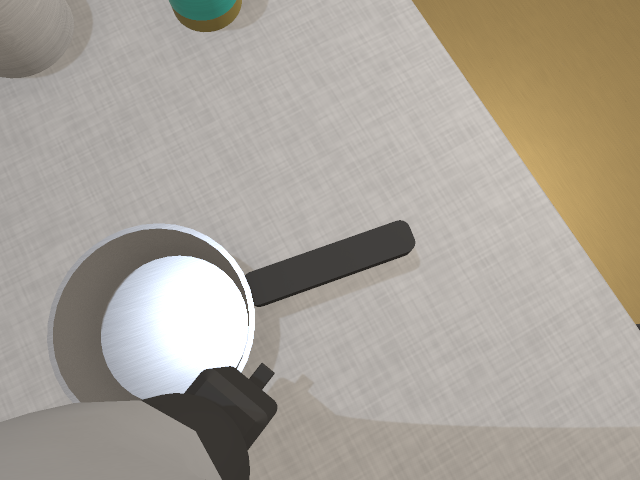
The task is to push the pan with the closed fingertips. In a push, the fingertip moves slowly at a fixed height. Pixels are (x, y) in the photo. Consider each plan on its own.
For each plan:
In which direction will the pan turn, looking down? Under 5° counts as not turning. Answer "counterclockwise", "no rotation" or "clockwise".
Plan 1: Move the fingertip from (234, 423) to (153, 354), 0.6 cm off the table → clockwise
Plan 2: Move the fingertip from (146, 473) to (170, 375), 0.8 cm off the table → no rotation
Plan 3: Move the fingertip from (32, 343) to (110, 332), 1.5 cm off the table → no rotation
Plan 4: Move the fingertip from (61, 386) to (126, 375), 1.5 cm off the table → counterclockwise
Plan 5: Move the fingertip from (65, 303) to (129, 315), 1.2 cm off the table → no rotation
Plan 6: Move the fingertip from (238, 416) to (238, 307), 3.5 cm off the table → counterclockwise
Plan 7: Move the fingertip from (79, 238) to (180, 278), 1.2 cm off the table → clockwise
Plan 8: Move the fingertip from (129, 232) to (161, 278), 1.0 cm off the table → no rotation
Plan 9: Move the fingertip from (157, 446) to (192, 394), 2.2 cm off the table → counterclockwise
